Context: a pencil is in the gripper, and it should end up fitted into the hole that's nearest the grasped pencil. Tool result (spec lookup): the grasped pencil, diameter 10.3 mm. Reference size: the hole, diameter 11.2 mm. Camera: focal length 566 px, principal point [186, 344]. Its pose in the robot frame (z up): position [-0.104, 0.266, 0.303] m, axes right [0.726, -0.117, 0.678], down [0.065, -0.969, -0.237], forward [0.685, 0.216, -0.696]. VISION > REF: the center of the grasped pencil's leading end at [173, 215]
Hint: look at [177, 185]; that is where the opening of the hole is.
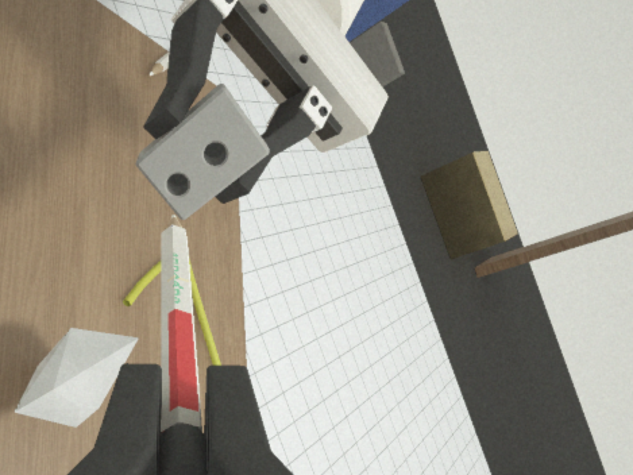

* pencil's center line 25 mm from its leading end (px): [174, 244]
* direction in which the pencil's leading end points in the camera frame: [-0.03, -0.59, 0.80]
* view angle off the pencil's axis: 23.7°
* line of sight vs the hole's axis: 14.1°
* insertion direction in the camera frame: [0.01, -0.50, 0.87]
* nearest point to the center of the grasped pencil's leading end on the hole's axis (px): [174, 226]
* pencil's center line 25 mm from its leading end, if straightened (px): [171, 236]
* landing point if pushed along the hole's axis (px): [177, 176]
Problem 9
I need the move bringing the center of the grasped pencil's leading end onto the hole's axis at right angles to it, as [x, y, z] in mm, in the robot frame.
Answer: [1.8, -3.2, -2.2]
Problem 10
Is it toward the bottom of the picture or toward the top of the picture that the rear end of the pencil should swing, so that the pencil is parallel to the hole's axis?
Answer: up
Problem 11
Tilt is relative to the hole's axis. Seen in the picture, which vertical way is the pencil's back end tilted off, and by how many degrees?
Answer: Down, 6.7°
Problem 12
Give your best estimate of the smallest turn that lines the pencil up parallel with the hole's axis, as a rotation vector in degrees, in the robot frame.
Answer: [-4, -1, -6]
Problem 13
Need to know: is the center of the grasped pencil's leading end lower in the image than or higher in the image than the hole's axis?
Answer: higher
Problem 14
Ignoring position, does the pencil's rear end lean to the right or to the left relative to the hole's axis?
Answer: right
